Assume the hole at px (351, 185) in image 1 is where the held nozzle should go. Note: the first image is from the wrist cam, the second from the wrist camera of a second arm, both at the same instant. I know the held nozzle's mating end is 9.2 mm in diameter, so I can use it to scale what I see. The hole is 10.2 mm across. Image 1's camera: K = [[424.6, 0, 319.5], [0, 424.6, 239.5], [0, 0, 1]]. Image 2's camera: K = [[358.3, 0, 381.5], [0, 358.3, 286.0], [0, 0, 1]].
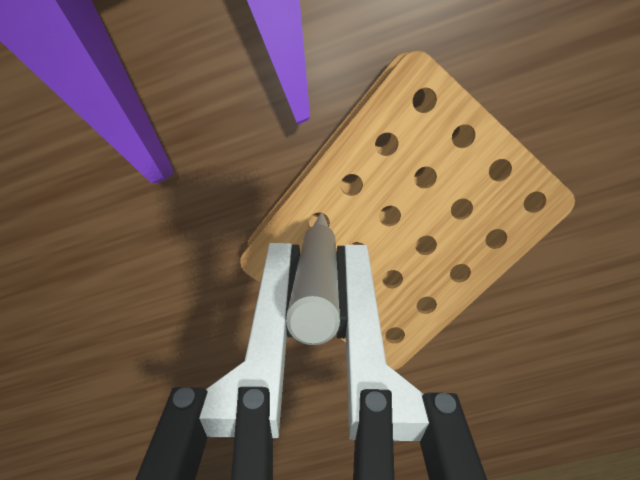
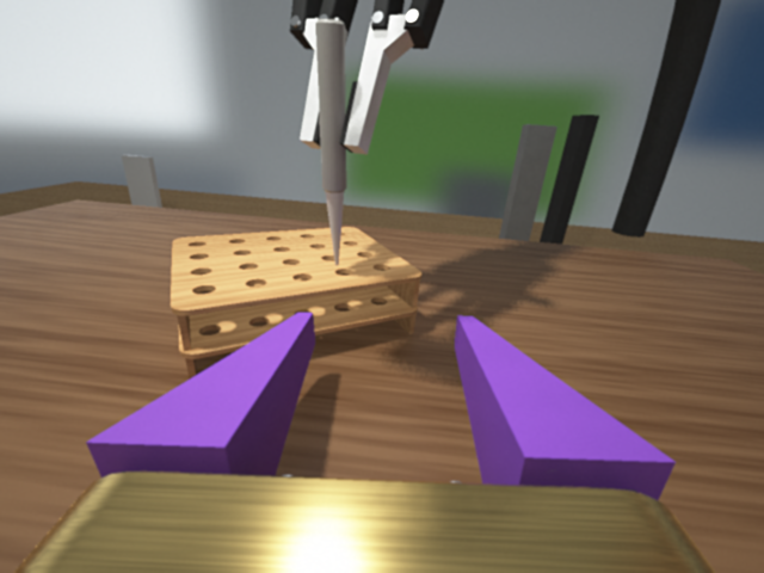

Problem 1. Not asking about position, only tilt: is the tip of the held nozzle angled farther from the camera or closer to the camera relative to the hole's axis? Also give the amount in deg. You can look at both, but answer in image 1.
Farther, 6.5°

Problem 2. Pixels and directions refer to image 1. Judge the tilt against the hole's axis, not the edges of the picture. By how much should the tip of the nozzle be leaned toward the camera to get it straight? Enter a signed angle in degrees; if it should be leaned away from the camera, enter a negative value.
6.5°

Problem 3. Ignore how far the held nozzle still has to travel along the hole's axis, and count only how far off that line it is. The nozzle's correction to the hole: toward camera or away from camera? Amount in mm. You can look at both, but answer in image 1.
Toward camera, 10.8 mm.

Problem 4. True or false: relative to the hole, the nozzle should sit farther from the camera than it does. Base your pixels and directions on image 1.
False
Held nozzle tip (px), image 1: [321, 215]
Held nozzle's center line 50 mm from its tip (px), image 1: [319, 246]
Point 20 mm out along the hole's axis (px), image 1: [354, 197]
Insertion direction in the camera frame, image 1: [0.01, -0.38, 0.93]
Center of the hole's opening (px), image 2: [302, 277]
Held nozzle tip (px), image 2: [336, 265]
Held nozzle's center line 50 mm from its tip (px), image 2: [334, 169]
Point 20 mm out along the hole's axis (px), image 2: [301, 240]
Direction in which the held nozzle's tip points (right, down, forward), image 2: [-0.04, 0.86, 0.51]
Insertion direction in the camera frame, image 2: [-0.07, 0.91, 0.41]
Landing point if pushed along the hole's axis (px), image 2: [336, 275]
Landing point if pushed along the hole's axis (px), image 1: [321, 211]
